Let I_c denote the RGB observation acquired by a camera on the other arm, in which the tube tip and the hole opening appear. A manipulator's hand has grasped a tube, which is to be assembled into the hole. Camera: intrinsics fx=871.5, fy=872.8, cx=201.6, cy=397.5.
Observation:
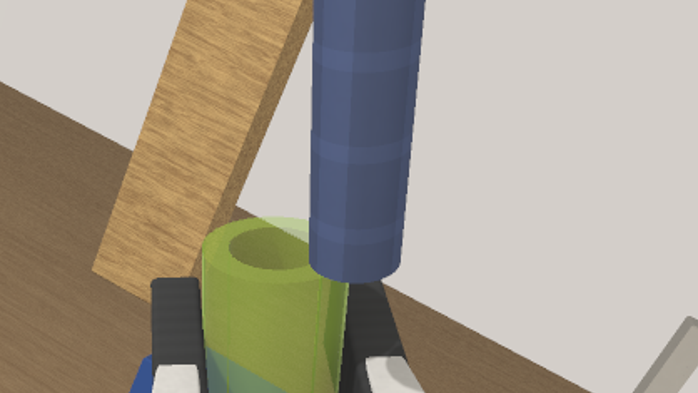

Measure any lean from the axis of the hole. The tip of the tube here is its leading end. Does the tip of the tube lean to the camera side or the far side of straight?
It leans to the far side, by 4.0°.

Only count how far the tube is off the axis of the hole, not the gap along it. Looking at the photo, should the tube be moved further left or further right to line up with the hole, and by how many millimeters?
Further left, 8 mm

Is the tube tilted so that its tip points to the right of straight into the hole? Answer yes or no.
yes

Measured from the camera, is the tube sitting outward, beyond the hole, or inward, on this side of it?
Inward
